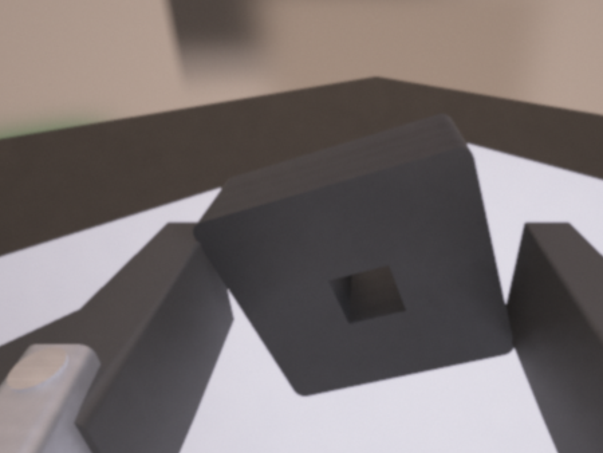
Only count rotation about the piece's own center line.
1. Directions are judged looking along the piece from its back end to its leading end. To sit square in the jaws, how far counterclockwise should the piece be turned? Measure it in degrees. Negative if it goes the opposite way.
-17.9
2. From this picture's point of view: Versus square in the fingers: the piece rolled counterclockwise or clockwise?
counterclockwise
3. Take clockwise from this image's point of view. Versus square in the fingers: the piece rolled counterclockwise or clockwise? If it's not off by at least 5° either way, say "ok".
counterclockwise
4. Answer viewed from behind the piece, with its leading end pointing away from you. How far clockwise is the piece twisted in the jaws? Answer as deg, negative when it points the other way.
-17.9
